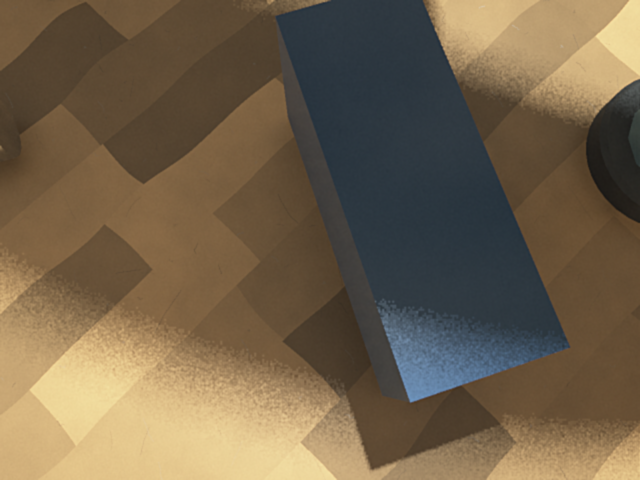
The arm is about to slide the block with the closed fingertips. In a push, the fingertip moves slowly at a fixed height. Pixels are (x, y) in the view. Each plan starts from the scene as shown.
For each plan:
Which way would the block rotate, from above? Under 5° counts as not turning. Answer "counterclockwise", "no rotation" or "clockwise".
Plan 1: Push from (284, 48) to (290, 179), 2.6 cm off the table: counterclockwise
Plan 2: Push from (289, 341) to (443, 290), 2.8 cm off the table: counterclockwise
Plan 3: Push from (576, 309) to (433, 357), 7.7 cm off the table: clockwise
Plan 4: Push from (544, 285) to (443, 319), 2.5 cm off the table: clockwise
